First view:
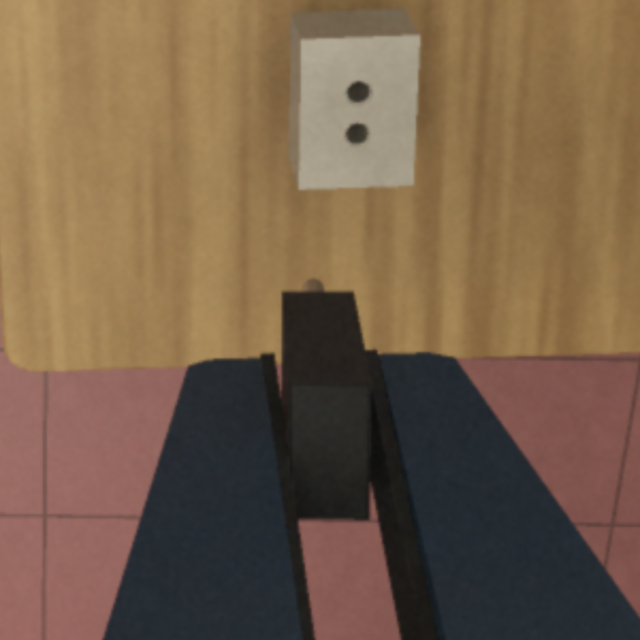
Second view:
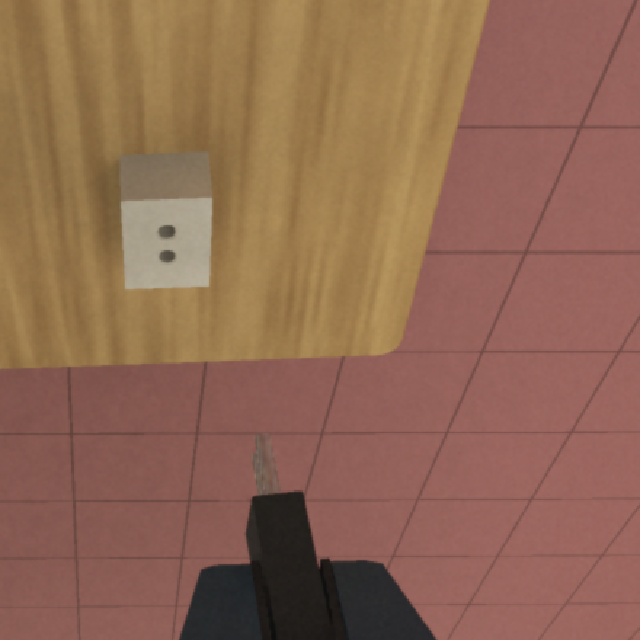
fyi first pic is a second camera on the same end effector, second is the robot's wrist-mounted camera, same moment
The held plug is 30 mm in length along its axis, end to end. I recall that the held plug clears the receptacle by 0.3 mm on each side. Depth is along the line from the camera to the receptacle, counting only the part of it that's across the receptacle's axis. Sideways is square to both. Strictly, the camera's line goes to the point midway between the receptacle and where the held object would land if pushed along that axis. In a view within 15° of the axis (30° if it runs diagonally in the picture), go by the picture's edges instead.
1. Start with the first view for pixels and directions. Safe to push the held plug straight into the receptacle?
No. Tilt the held plug's back end 2° right and 9° away from the camera, pivoting on its tip. Shift the held plug 11 mm right. Then push it straight in.
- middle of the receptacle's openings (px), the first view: (358, 113)
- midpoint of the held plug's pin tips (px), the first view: (312, 315)
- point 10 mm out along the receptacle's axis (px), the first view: (372, 147)
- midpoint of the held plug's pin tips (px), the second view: (260, 446)
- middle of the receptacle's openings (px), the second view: (167, 245)
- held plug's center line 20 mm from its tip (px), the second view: (288, 596)
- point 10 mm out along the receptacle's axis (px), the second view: (169, 294)
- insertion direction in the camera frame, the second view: [-0.01, -0.81, 0.58]
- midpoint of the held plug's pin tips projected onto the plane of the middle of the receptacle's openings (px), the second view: (236, 223)
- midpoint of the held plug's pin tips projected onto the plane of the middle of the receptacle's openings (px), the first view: (267, 149)
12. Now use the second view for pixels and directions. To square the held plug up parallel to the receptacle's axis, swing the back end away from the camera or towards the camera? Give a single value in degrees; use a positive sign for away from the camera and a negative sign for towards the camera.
-8
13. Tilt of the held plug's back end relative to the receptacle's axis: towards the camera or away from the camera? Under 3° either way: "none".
away
